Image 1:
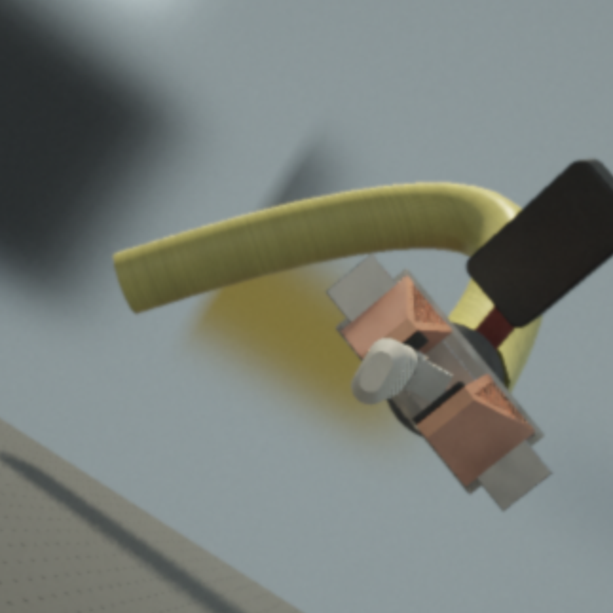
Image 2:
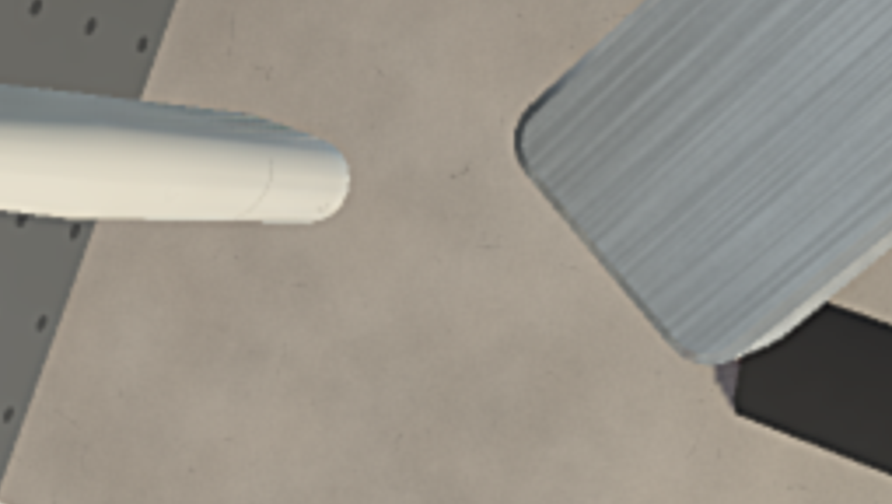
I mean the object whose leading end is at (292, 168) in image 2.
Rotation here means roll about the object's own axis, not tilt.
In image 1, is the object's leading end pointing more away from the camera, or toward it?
Toward

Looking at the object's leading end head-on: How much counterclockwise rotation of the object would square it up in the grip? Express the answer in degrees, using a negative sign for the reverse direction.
-21

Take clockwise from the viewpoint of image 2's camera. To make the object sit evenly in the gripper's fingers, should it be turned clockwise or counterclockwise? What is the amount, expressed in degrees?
21 degrees counterclockwise
